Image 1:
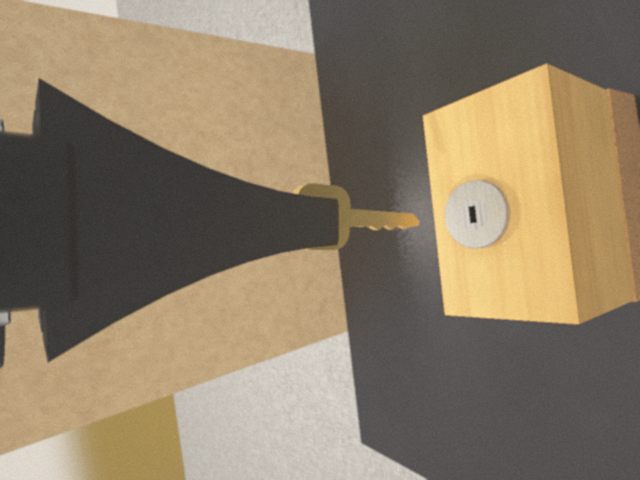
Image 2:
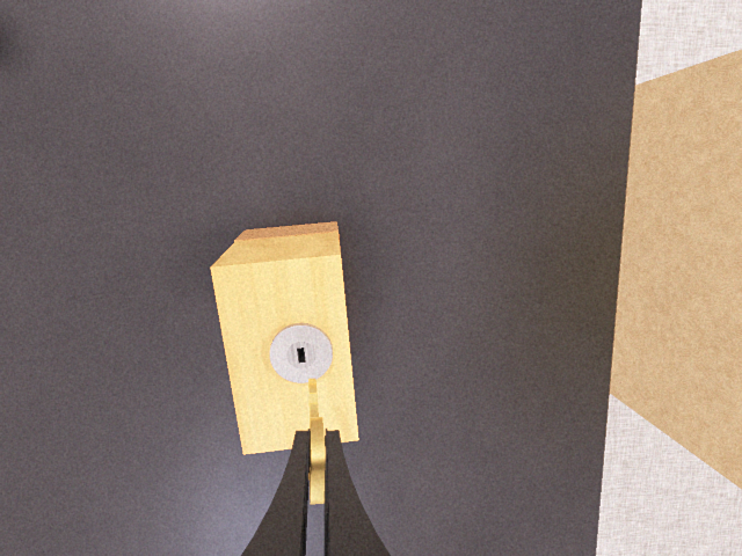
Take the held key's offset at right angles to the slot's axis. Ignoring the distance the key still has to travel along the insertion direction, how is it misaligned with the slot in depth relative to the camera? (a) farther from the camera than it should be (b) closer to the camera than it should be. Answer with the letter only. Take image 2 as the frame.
b
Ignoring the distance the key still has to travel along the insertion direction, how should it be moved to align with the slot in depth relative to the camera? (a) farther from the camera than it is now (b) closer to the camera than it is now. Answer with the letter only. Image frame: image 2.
a
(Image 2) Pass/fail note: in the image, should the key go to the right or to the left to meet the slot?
To the left
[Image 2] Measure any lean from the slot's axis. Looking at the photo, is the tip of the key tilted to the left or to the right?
To the left.
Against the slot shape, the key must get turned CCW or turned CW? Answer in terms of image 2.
CCW
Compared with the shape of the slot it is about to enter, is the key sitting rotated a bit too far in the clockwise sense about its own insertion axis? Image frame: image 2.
Yes
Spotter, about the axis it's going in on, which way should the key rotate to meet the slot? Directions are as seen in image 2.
Counterclockwise
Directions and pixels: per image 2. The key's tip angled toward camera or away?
toward
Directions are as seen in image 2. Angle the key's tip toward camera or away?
away
